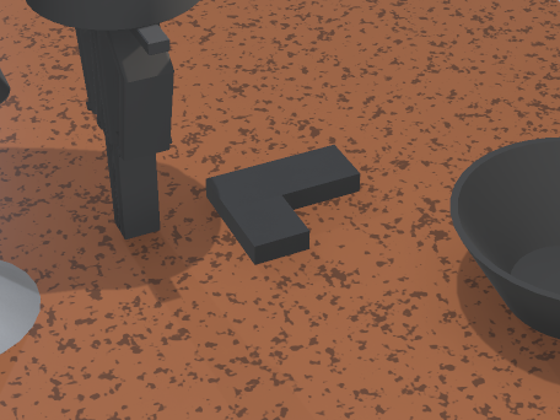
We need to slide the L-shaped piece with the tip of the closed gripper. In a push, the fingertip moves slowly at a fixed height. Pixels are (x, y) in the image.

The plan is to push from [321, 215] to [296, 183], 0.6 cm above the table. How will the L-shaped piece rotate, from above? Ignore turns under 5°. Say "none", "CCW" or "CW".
CCW
